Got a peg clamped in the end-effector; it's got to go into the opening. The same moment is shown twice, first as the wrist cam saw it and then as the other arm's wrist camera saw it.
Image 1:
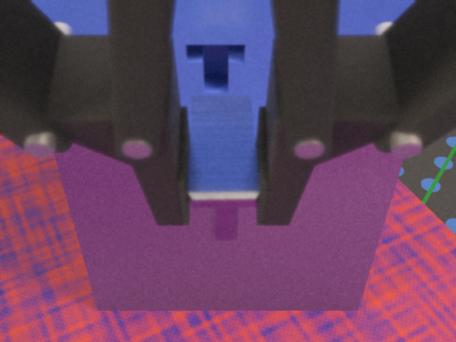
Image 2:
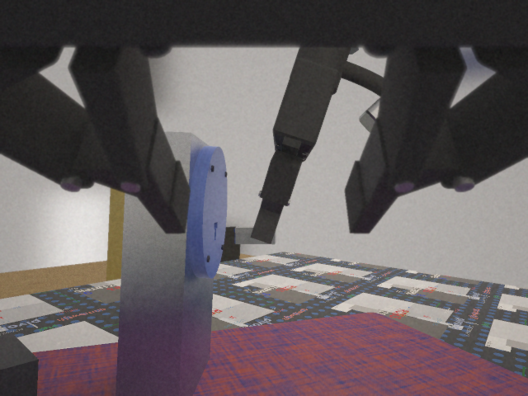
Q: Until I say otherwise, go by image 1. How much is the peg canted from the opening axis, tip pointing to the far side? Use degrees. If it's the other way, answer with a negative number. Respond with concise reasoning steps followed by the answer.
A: Tip at (221, 117)
30 mm back along its center line: (223, 205)
If it were straight, that would be at (220, 209)
The difference has a component of 4.5 px to the near side
At about 3.23 px/mm, that's 4.5 / 3.23 = 1.4 mm
Its back end leans asin(1.4 / 30) = 3° that way, so its tip points to the far side
So: 3
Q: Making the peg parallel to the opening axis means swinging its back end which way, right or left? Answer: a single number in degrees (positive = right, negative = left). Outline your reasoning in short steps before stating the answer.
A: Tip at (221, 117)
30 mm back along its center line: (223, 205)
If it were straight, that would be at (220, 209)
The difference has a component of 2.8 px right
At about 4.86 px/mm, that's 2.8 / 4.86 = 0.6 mm
Its back end leans asin(0.6 / 30) = 1° that way, so its tip points left
So: -1
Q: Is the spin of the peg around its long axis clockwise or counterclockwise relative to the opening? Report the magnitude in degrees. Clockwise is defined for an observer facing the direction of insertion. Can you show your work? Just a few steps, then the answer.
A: Across its tip, its midline runs from (196, 117) to (246, 116)
Matched to the opening, that would run from (196, 117) to (246, 116)
So it's rolled about 0°
So: 0°
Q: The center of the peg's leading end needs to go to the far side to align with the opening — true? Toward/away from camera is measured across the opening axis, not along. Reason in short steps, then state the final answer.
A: Image 1: tip at (221, 117), opening at (215, 69)
Image 2: tip at (234, 235), opening at (215, 231)
Let g be the gap along the axis, d the offset away from image 1's camera, and s the offset to the right in image 1
s ≈ 1.5 mm
In image 1 it looks 11.3 mm out along the axis: 0.57 g + 0.82 d - 0.01 s = 11.3
In image 2 it looks 16.2 mm out along the axis: 0.98 g + 0.02 d + 0.18 s = 16.2
Solving: g = 16.2 mm, d = 2.5 mm
So: no
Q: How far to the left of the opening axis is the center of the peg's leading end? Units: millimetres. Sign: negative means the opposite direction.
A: -1.5
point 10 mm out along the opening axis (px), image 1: (215, 93)
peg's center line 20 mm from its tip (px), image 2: (258, 235)
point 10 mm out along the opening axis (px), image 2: (227, 232)
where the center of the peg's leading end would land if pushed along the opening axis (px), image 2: (215, 234)
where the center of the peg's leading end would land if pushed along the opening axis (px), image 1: (221, 77)
